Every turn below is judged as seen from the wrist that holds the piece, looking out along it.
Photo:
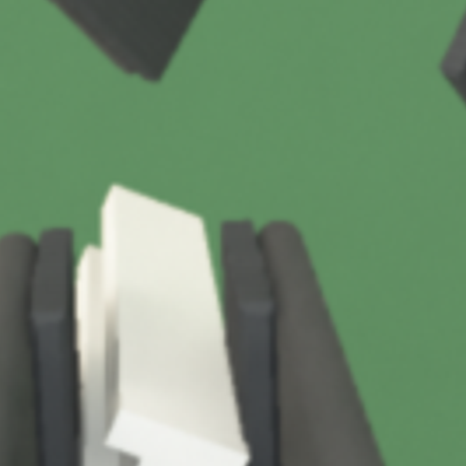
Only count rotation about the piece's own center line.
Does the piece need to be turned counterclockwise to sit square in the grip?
Yes
